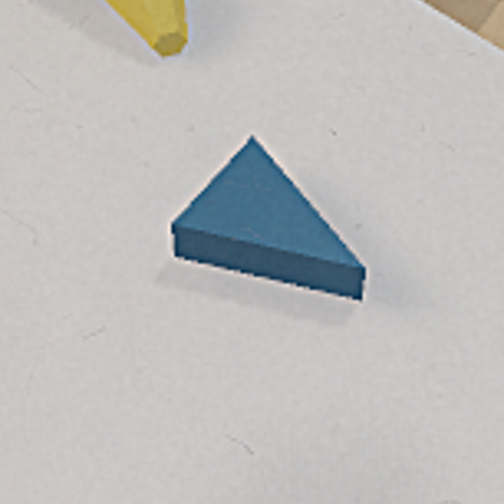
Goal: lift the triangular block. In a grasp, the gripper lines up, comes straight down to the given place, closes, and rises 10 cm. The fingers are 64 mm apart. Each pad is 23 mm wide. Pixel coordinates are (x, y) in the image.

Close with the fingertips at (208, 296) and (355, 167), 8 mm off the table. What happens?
It's held firmly, and lifts cleanly.
